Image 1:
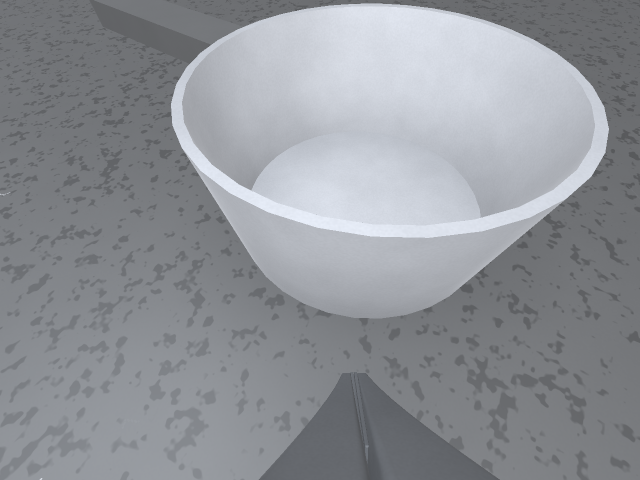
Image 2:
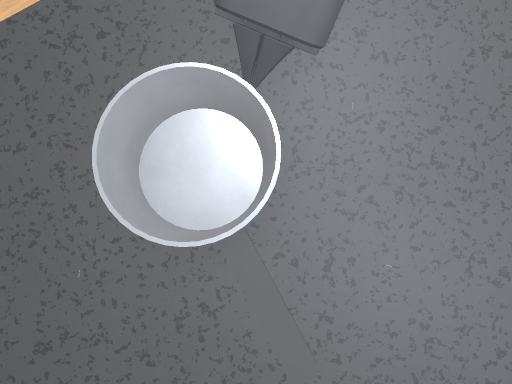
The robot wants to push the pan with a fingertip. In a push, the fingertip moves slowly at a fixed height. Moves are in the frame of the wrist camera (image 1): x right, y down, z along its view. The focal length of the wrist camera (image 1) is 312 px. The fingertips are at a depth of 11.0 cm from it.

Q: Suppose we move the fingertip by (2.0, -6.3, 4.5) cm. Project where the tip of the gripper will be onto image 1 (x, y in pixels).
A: (383, 214)

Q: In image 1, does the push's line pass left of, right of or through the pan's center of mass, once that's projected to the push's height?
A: Right of it

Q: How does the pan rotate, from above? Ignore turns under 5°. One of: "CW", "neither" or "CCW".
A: CCW
